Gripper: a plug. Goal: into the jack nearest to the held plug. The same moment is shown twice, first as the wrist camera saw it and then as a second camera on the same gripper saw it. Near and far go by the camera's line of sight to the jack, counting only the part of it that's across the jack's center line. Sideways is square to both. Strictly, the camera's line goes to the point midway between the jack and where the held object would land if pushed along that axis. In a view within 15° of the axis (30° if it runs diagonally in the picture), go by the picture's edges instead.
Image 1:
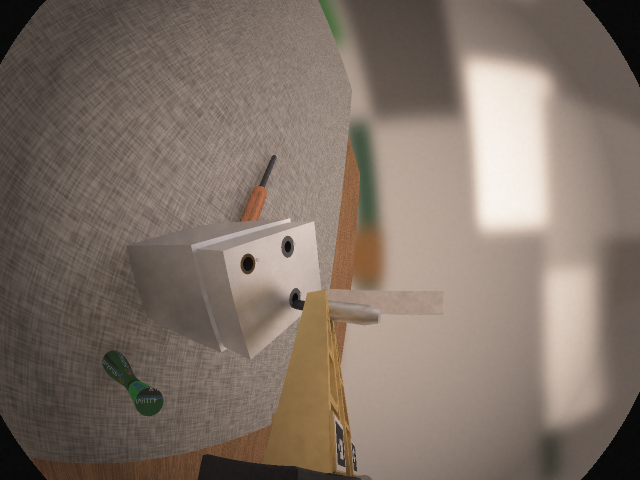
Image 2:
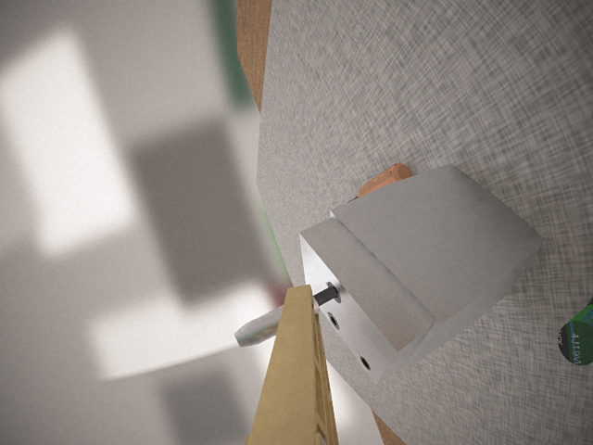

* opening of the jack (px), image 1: (295, 298)
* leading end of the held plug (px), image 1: (295, 304)
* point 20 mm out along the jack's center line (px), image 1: (327, 303)
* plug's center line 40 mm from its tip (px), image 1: (364, 314)
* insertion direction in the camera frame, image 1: [-0.87, 0.00, 0.49]
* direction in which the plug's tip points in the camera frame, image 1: [-0.87, 0.00, 0.49]
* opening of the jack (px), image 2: (334, 292)
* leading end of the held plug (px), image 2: (335, 290)
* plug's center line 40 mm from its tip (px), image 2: (253, 332)
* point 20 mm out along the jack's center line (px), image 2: (295, 313)
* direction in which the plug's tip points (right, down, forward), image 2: [0.87, -0.39, 0.29]
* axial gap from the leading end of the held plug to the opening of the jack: 0.2 mm
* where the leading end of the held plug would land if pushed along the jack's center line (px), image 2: (335, 290)
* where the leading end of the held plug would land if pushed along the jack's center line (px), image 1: (294, 304)
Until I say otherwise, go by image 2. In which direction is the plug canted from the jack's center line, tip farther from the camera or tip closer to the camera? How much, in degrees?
0°
